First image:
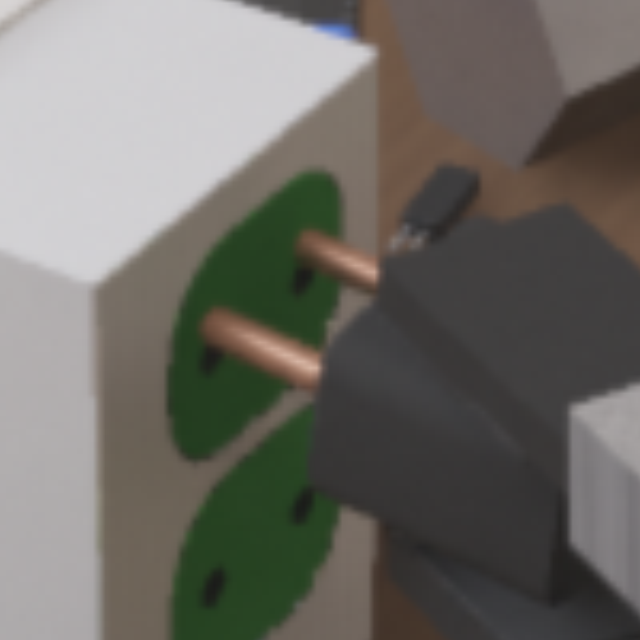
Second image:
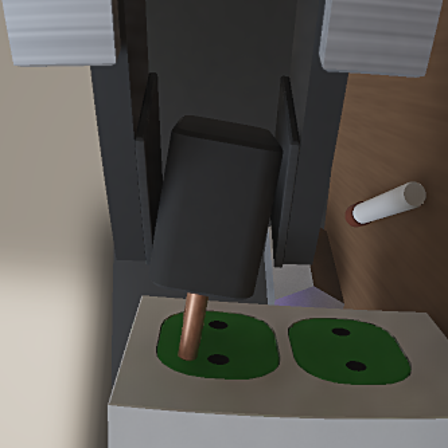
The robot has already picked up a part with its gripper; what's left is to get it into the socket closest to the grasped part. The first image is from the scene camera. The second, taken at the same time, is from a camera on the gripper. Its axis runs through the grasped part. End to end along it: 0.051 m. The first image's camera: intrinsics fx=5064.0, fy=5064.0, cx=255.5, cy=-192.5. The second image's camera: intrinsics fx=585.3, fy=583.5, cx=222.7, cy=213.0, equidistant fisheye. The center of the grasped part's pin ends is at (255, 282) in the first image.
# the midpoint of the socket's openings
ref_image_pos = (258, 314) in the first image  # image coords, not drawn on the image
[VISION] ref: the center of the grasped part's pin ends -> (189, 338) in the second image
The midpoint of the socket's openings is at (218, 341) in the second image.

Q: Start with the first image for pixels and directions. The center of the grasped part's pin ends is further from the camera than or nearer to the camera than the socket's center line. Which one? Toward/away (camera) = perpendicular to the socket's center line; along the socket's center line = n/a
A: nearer
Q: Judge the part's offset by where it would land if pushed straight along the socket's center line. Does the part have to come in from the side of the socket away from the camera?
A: No
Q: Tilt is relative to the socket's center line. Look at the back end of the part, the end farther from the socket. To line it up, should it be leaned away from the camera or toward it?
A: Toward it
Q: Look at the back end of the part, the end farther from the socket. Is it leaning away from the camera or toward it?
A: Away
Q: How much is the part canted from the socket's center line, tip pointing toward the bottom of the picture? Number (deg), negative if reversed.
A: -5
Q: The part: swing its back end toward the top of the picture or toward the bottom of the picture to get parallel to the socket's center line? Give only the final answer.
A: up
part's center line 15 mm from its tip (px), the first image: (366, 335)
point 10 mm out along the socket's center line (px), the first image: (332, 342)
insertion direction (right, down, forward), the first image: [-0.83, -0.26, 0.48]
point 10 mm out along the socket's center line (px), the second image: (221, 304)
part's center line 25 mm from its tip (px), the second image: (207, 241)
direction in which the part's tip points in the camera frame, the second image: [-0.18, 0.95, 0.25]
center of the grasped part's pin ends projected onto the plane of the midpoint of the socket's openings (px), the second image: (188, 345)
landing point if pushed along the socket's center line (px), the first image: (241, 277)
